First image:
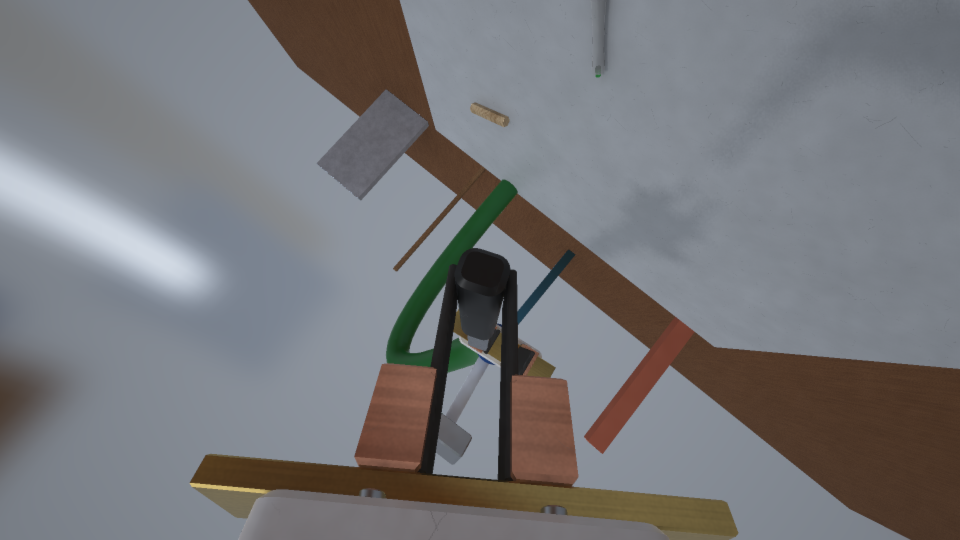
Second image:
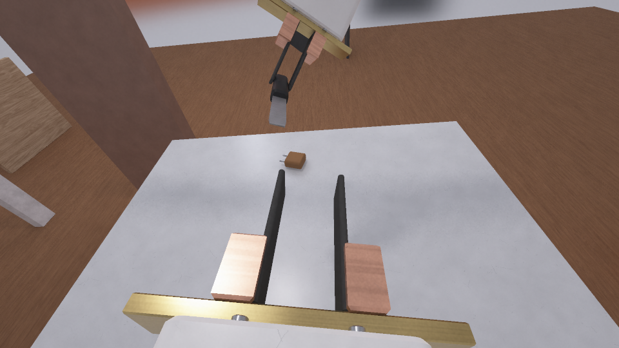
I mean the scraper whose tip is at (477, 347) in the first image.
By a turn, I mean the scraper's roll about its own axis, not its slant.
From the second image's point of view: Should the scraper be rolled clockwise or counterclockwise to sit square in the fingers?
Clockwise
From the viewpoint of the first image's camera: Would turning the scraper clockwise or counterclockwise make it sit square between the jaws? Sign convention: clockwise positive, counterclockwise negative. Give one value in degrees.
-14
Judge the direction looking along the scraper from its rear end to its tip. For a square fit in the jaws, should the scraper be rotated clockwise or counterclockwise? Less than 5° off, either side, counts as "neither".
Counterclockwise
